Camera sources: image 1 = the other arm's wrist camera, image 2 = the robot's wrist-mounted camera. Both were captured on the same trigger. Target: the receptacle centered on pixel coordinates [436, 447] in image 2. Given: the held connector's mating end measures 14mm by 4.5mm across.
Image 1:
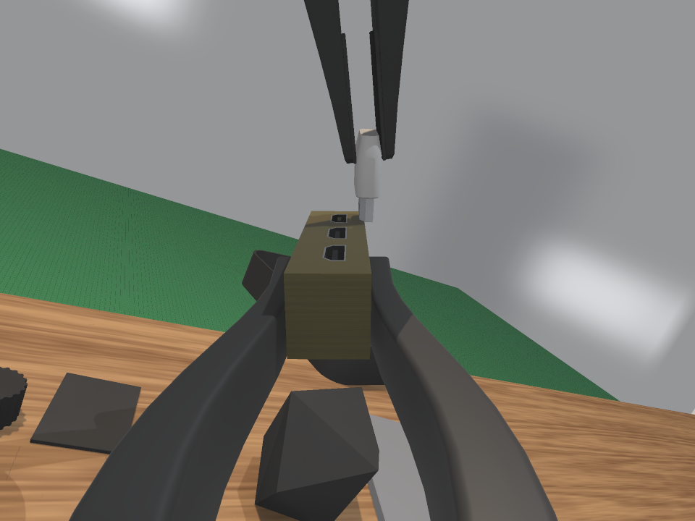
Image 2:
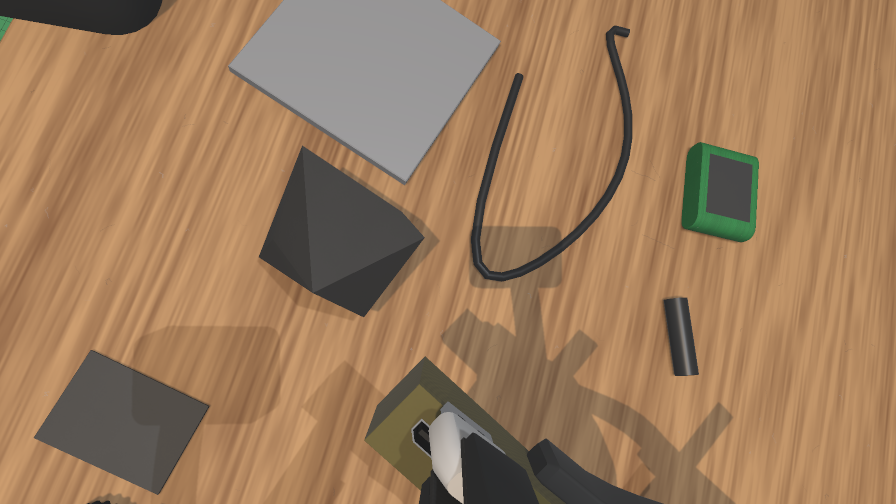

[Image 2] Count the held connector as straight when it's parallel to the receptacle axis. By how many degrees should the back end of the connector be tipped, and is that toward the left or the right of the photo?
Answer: 7°, toward the left.

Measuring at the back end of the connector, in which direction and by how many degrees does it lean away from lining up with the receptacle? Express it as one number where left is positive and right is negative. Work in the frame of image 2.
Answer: -7°

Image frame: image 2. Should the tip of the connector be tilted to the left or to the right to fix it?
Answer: The tip should be tilted to the right.

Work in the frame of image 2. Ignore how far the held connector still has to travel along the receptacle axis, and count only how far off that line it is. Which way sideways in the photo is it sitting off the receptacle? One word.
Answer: right

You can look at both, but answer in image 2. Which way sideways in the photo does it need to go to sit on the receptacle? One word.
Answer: left

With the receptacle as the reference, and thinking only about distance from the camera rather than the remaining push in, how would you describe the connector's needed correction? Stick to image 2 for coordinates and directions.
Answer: Further from the camera

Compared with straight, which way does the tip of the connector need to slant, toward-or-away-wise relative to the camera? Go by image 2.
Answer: Away from the camera

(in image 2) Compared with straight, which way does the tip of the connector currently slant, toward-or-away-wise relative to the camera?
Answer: Toward the camera

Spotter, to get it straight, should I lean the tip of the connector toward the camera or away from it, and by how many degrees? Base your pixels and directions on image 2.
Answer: Away from the camera, 4°

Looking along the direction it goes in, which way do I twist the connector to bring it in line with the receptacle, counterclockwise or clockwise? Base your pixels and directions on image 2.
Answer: Twist it 2° clockwise.

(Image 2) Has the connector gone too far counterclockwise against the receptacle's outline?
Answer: Yes
